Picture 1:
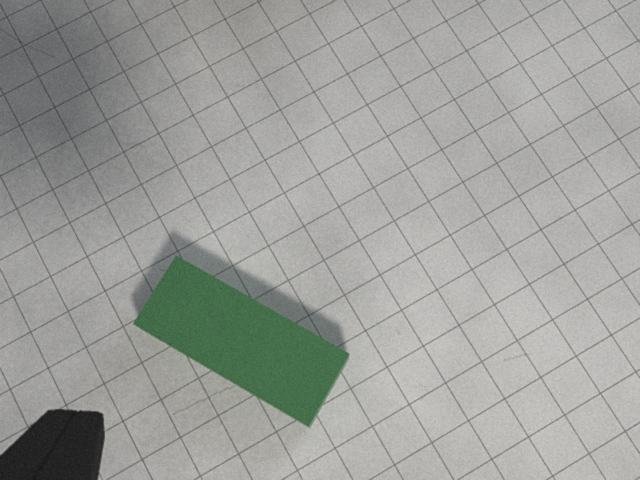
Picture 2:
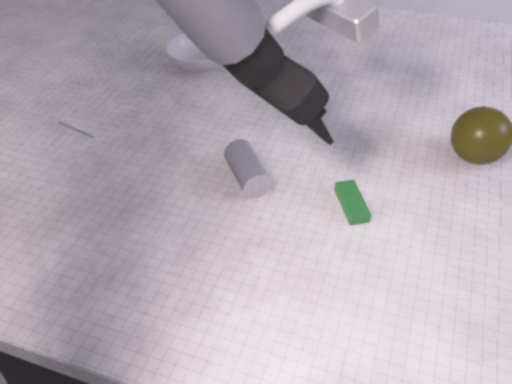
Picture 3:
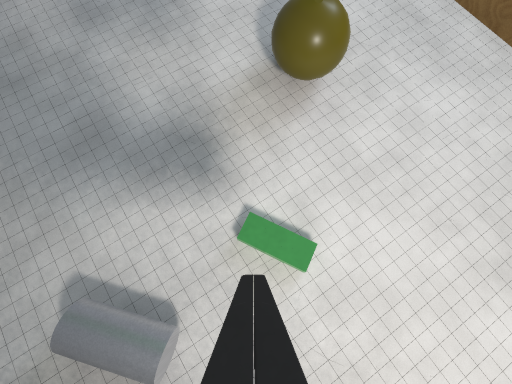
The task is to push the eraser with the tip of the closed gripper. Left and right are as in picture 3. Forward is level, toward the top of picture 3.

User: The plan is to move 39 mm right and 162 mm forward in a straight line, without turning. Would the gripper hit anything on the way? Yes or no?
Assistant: No
